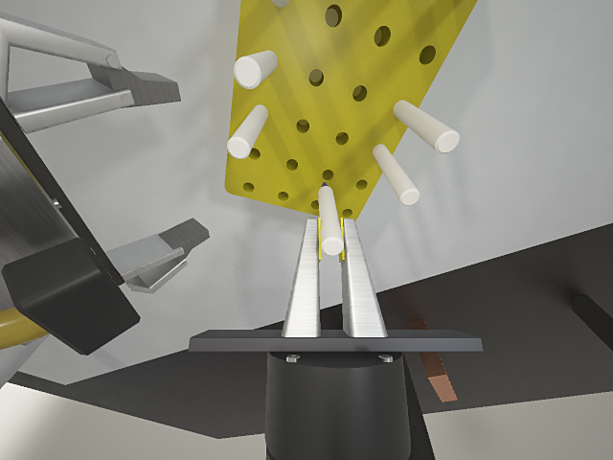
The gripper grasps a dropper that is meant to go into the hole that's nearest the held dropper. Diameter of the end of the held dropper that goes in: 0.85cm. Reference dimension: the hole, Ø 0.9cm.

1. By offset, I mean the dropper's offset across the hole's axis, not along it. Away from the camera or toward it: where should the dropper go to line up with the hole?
Toward it

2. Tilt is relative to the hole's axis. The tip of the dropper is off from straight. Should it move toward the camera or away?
toward

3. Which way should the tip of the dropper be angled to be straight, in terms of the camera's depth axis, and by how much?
Toward the camera, 9°

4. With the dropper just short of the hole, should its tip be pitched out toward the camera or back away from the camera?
Out toward the camera

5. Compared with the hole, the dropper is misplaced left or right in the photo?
Left
